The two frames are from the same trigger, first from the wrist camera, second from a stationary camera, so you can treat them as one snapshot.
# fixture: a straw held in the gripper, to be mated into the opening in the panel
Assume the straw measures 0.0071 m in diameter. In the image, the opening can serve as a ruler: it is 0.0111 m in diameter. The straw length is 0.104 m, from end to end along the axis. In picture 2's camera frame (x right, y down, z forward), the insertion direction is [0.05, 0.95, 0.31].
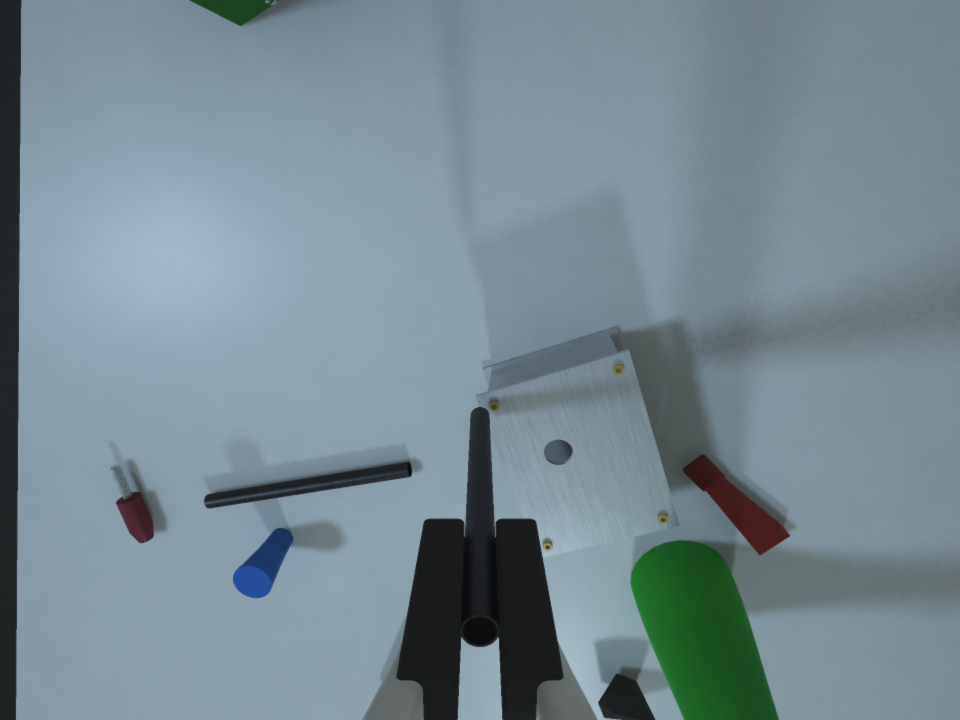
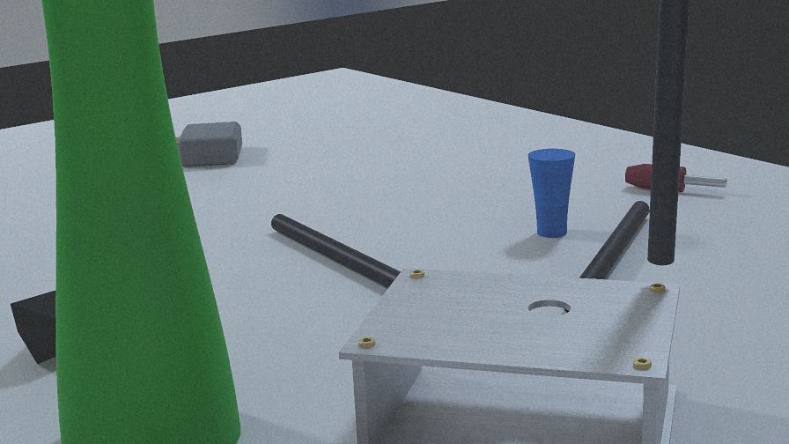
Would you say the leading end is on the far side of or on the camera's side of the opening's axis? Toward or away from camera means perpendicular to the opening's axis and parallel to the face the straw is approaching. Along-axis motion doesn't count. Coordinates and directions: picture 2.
Far side

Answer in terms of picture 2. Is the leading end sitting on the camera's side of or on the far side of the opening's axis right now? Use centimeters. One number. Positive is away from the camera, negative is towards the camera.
1.9

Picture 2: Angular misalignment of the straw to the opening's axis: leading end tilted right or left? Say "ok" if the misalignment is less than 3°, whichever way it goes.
ok

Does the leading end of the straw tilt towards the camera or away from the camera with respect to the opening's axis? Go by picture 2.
Away

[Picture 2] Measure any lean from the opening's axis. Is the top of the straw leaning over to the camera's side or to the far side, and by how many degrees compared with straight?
To the camera's side, 6 degrees.

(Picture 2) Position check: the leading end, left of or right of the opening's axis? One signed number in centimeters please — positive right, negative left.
2.9

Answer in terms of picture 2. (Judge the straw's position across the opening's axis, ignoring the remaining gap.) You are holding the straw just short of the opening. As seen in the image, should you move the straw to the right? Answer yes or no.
No
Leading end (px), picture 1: (479, 416)
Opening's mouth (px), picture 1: (558, 452)
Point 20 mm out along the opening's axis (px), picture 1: (561, 480)
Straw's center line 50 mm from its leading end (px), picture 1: (479, 483)
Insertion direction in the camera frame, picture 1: [0.09, -0.33, 0.94]
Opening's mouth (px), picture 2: (549, 308)
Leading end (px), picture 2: (660, 259)
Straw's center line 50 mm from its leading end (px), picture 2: (670, 80)
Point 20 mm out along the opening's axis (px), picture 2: (548, 234)
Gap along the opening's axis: 0.7 cm
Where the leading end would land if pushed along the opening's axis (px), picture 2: (660, 283)
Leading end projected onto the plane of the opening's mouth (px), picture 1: (481, 408)

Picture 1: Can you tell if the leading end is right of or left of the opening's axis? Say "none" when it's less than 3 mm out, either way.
Left

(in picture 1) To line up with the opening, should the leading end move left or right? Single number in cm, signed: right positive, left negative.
3.0
